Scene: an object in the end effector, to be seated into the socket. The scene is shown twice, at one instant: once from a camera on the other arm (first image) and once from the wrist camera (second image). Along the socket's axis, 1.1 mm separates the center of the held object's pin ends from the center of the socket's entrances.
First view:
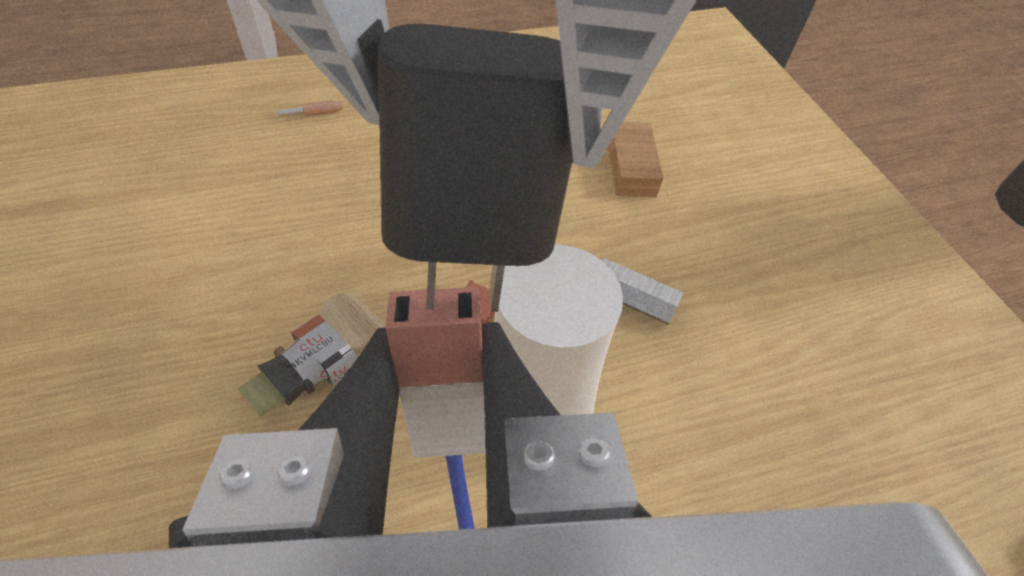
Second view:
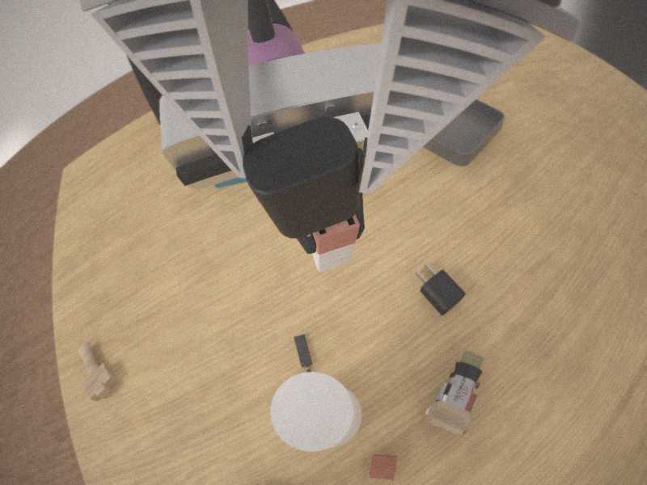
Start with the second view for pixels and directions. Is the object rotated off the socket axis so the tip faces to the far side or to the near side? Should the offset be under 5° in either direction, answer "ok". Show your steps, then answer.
Tip at [321, 224]
50 mm back along its center line: [298, 151]
If it were straight, that would be at [321, 143]
The difference has a component of 8.2 px to the near side
At about 2.81 px/mm, that's 8.2 / 2.81 = 2.9 mm
Its rear end leans asin(2.9 / 50) = 3° that way, so its tip points to the far side
So: ok
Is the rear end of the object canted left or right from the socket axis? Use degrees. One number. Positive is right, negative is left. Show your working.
Tip at [321, 224]
50 mm back along its center line: [298, 151]
If it were straight, that would be at [321, 143]
The difference has a component of 22.8 px left
At about 3.72 px/mm, that's 22.8 / 3.72 = 6.1 mm
Its rear end leans asin(6.1 / 50) = 7° that way, so its tip points right
So: -7
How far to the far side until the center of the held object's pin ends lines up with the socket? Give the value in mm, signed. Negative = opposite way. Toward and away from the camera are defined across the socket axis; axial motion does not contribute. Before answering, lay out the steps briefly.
The second view: tip at [321, 224], socket at [334, 221]
The first view: tip at [462, 301], socket at [433, 306]
Let g be the gap along the axis, d the offset away from the second view's camera, and s the offset to the right in the second view
s ≈ -5.4 mm
In the second view it looks -1.6 mm out along the axis: 0.45 g + 0.89 d + 0.04 s = -1.6
In the first view it looks 0.3 mm out along the axis: 0.73 g - 0.6 d + 0.32 s = 0.3
Solving: g = 1.1 mm, d = -2.1 mm
So: 2.1
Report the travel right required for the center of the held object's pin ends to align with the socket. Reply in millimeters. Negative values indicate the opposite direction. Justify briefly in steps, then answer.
Tip at [321, 224], socket at [334, 221]
Gap along the axis ≈ 1.1 mm
Pushed straight in, it lands at [321, 225]
Its miss has a component of 13.1 px left
Scale that way ≈ 2.42 px/mm
Offset = 13.1 / 2.42 = 5.4 mm
So: 5.4
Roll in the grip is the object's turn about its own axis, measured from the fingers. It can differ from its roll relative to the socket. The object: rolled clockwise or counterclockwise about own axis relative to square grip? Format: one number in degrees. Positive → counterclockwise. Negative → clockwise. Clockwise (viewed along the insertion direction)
29
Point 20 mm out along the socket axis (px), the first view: [423, 226]
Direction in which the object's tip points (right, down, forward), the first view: [-0.13, 0.75, 0.64]
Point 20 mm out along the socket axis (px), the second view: [336, 196]
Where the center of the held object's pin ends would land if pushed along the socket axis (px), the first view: [462, 305]
